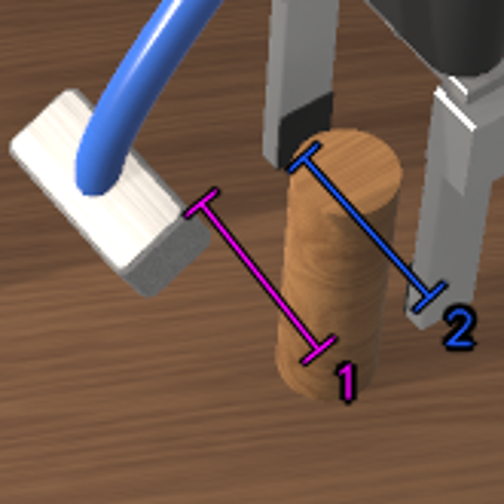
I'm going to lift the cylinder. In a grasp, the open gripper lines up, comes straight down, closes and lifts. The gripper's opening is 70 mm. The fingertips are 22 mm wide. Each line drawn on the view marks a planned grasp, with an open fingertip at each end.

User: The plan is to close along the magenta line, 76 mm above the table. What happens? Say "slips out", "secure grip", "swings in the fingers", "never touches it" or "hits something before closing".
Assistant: never touches it
